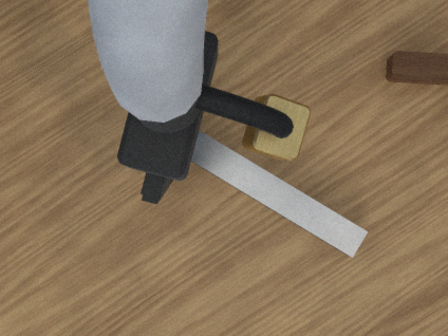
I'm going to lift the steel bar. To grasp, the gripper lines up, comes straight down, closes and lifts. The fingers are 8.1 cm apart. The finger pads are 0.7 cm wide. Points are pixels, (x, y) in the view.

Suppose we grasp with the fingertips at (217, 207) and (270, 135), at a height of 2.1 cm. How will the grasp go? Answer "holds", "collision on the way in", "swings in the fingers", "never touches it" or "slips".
never touches it
